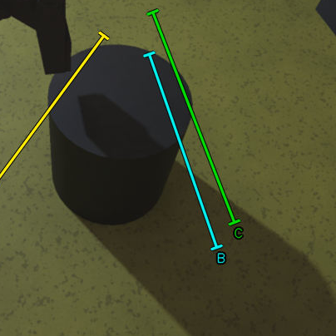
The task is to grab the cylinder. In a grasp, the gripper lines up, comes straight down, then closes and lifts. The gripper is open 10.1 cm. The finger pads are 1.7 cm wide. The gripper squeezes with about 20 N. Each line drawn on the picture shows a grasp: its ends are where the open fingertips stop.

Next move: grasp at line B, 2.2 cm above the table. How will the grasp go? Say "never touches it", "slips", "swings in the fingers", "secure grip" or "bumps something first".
slips
